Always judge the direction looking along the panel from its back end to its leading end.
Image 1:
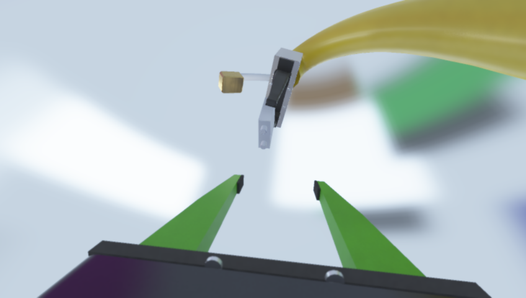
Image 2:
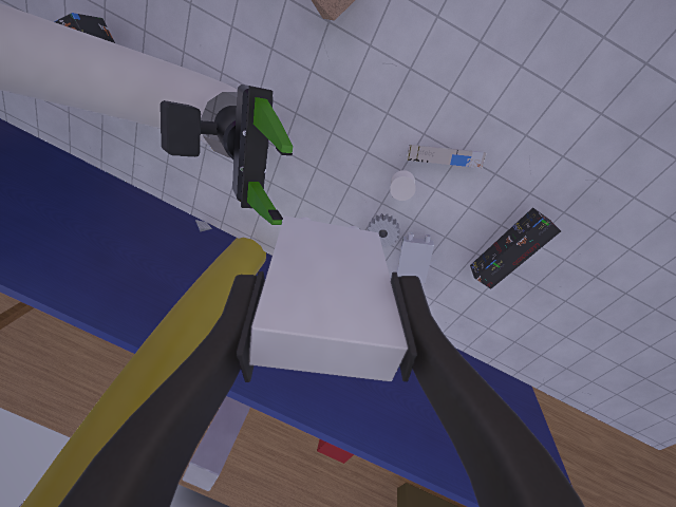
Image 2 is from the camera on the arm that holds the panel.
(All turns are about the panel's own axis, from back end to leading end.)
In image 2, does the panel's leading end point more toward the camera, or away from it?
away
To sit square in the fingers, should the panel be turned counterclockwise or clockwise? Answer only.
counterclockwise
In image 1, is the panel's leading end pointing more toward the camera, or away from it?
toward
